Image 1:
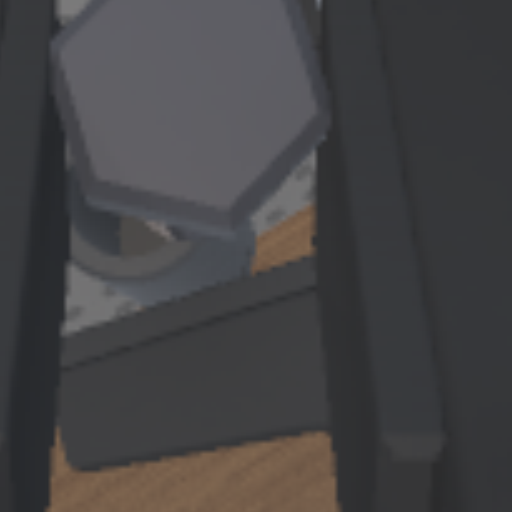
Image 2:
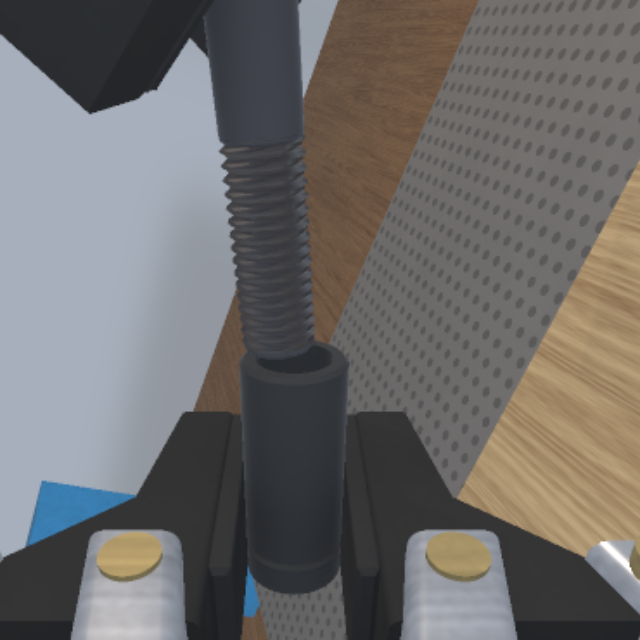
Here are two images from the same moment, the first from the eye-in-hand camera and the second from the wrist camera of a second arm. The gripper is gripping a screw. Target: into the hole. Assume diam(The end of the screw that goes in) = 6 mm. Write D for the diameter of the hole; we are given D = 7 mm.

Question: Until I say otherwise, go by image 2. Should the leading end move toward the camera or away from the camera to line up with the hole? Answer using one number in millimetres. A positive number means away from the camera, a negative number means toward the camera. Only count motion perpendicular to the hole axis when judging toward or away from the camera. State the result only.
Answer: 3
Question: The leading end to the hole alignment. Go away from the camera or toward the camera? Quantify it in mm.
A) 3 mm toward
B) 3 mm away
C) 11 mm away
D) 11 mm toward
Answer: B
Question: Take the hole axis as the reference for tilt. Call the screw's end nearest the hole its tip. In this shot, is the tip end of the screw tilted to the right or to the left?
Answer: It's tilted to the right.
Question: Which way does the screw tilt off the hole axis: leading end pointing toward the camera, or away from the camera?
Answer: away
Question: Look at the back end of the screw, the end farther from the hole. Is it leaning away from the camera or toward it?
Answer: Toward it
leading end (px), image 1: (189, 185)
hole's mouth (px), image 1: (128, 192)
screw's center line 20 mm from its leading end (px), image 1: (188, 127)
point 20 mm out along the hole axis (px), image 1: (56, 126)
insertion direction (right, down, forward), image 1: [0.16, 0.24, 0.96]
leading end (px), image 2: (279, 342)
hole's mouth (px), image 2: (294, 357)
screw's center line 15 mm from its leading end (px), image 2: (262, 145)
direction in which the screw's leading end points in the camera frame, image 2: [0.06, 0.83, 0.56]
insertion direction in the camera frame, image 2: [0.00, 0.88, 0.47]
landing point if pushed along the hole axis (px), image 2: (279, 373)
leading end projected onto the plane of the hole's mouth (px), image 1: (195, 193)
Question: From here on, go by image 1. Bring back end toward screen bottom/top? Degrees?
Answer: Toward screen top, 2°
